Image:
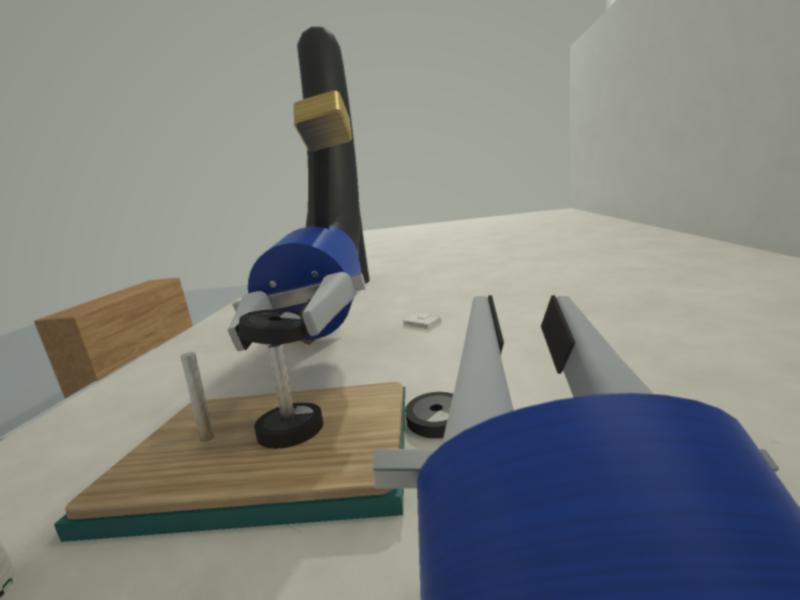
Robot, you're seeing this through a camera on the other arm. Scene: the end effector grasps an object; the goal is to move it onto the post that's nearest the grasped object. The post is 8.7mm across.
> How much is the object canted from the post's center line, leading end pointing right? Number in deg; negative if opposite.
-10
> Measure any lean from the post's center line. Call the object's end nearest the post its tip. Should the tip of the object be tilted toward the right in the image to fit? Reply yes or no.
yes
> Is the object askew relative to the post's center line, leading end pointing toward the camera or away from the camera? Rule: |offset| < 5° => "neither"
Away
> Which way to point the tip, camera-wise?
Toward the camera.
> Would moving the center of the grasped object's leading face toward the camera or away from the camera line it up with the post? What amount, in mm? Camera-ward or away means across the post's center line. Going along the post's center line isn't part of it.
Unclear from this view: somewhere between 8.0 mm toward and 3.0 mm away. I'd look again from closer, or from another side.
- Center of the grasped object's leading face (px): (275, 332)
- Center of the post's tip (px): (275, 345)
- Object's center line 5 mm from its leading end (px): (275, 325)
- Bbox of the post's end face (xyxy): [267, 343, 282, 347]
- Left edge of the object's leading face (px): (239, 334)
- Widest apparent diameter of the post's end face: 14 px
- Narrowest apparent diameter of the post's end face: 4 px
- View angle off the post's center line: 75°
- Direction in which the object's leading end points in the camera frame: [-0.09, 0.97, 0.24]
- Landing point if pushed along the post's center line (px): (277, 342)
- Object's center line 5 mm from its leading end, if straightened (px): (273, 325)
